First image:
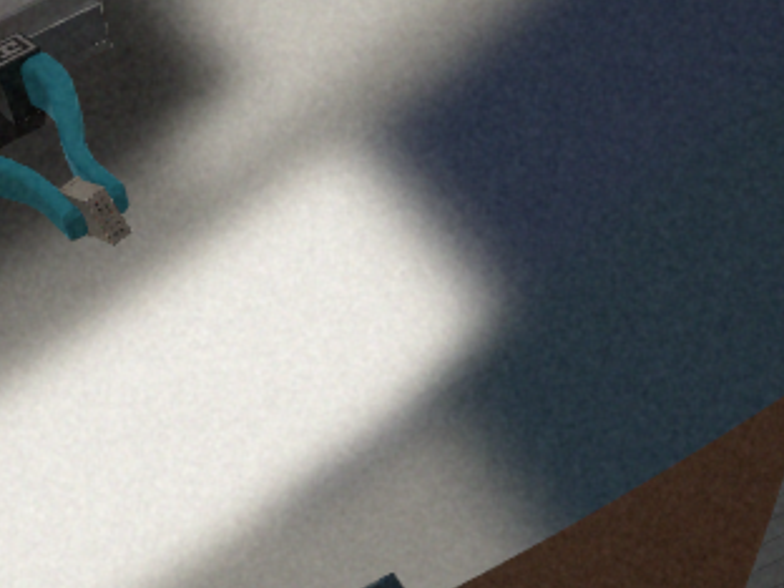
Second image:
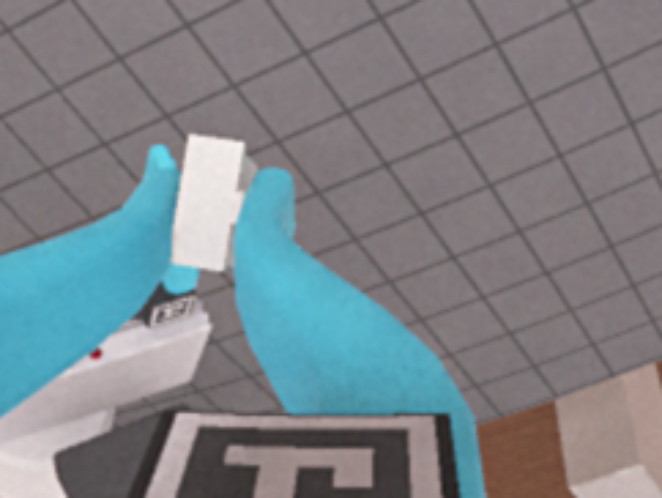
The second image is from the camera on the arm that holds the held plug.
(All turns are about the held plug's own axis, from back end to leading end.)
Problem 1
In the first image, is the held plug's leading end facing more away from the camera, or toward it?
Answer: Toward
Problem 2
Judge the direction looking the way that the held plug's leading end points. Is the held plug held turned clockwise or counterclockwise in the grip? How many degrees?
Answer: Clockwise, 8 degrees
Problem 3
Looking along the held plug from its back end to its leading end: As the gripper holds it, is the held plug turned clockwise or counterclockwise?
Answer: Clockwise
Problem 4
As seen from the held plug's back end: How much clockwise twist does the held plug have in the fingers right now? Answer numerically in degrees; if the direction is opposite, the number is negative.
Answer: 8
